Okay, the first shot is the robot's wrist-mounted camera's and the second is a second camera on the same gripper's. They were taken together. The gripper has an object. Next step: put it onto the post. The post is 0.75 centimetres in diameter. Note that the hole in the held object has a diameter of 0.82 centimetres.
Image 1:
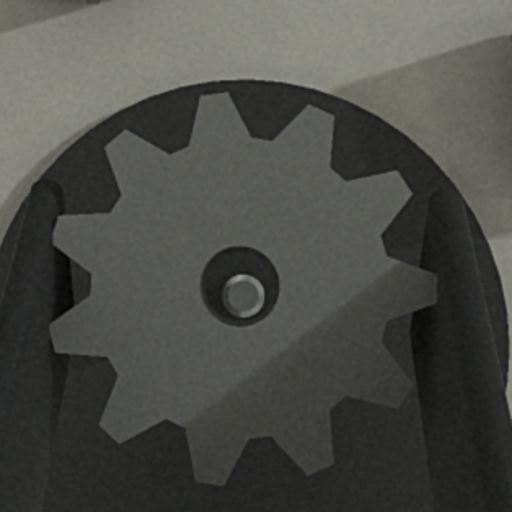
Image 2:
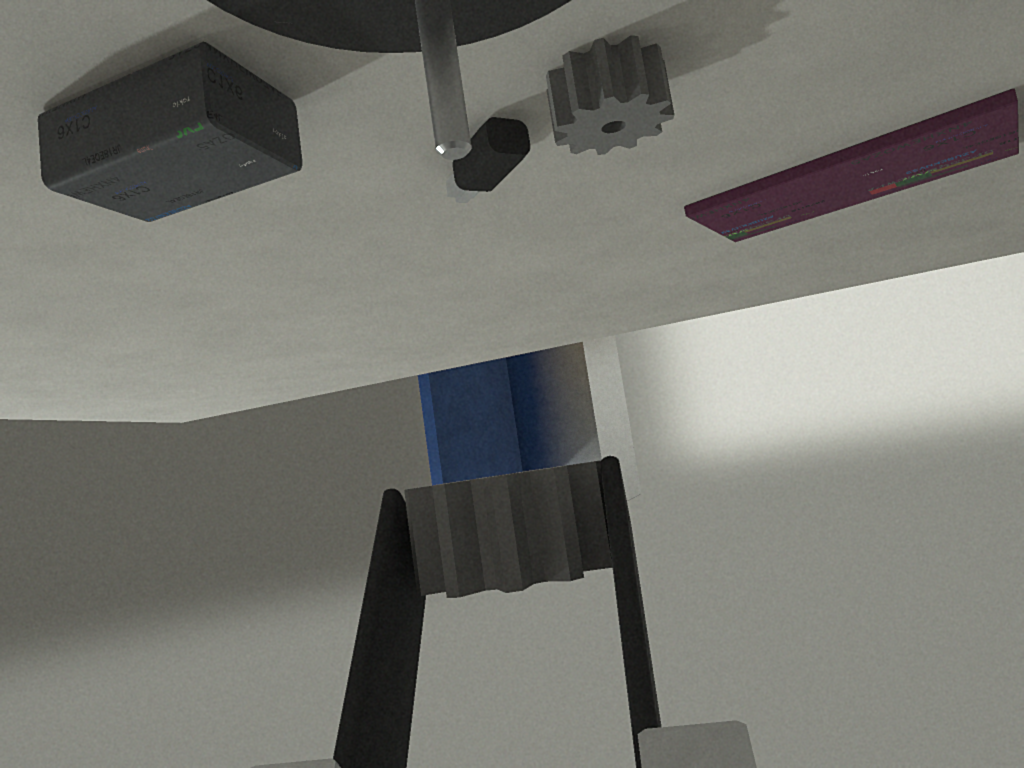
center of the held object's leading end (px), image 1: (239, 286)
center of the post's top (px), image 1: (243, 295)
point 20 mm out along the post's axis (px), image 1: (243, 296)
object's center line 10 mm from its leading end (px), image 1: (239, 286)
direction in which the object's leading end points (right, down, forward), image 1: [0.05, 0.10, 0.99]
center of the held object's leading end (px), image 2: (504, 474)
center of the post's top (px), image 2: (454, 153)
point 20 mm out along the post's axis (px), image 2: (467, 246)
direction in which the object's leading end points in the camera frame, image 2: [-0.15, -0.98, 0.13]
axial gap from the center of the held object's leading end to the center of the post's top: 66.9 mm
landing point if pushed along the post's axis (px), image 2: (458, 155)
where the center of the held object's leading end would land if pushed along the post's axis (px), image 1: (240, 288)
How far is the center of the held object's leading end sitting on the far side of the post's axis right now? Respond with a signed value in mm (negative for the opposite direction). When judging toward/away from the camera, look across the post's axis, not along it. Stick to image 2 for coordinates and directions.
1.2
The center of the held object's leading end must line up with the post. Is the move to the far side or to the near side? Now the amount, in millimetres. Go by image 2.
1.2 mm to the near side
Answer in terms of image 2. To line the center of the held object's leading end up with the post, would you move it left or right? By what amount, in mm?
0.7 mm left
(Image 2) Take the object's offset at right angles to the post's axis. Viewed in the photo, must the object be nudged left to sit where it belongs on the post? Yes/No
Yes
